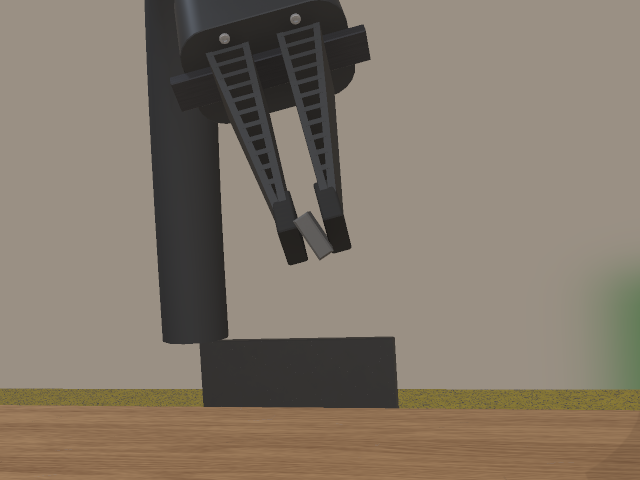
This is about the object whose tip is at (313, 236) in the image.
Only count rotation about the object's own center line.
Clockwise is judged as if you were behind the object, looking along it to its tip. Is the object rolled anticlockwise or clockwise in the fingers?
Clockwise
